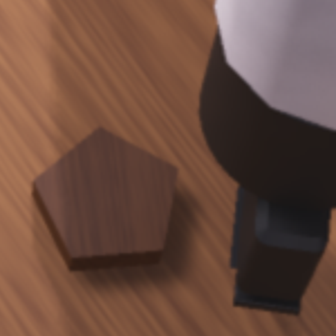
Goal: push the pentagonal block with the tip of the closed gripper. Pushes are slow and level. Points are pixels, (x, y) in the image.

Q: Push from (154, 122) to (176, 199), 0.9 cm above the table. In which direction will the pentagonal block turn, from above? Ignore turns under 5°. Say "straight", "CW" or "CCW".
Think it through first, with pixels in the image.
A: In the image, it goes mostly down.
The center of mass is at (107, 203).
The push's line passes right of the center of mass.
Pushing down, right of the center of mass, turns it clockwise.
Answer: CW
